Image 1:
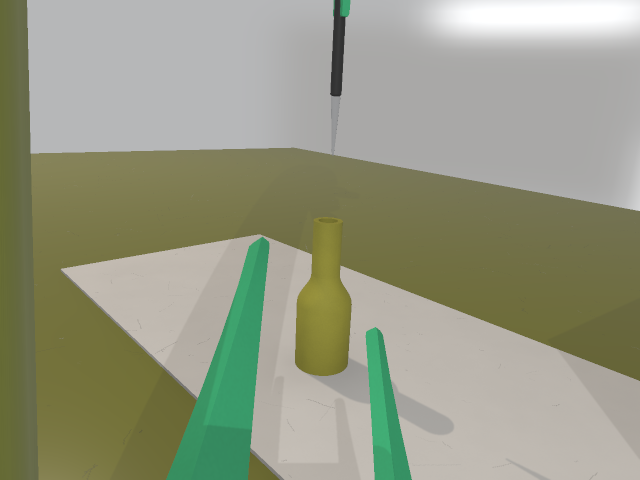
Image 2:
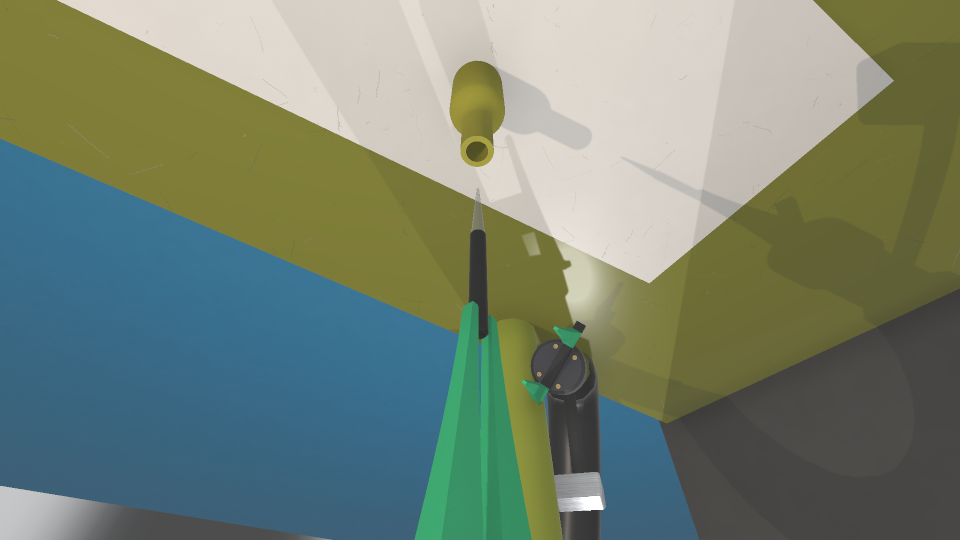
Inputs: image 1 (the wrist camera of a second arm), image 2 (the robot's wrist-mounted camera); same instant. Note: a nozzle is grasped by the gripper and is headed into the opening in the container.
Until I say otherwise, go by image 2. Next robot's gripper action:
It's lined up and straight, so guide it straight in.
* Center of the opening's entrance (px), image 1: [328, 220]
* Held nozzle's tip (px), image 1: [332, 155]
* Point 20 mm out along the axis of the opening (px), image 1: [329, 189]
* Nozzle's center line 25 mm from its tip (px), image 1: [334, 114]
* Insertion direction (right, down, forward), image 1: [-0.04, 0.96, 0.27]
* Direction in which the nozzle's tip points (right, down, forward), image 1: [-0.05, 0.96, 0.28]
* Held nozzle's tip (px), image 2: [477, 189]
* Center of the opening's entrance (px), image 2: [477, 151]
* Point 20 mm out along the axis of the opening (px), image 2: [477, 169]
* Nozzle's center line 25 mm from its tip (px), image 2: [477, 219]
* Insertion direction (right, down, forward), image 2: [0.00, -0.69, 0.73]
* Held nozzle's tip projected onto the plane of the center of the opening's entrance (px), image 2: [477, 149]
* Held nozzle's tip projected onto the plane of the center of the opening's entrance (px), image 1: [329, 220]
